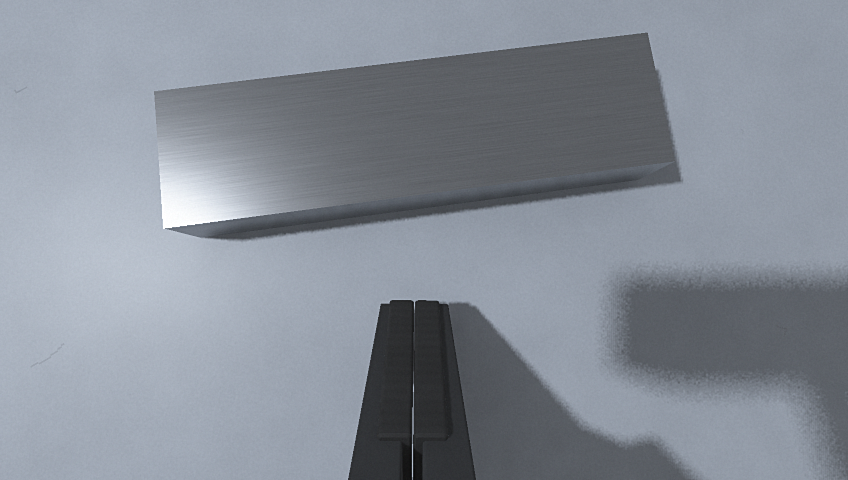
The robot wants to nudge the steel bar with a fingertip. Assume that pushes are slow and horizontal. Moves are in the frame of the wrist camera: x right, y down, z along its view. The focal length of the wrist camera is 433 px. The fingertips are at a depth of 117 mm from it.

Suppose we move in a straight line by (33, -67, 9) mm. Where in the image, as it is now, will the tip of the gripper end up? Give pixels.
(529, 92)

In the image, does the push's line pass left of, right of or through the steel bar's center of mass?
Right of it

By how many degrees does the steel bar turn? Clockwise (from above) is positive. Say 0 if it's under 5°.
-27
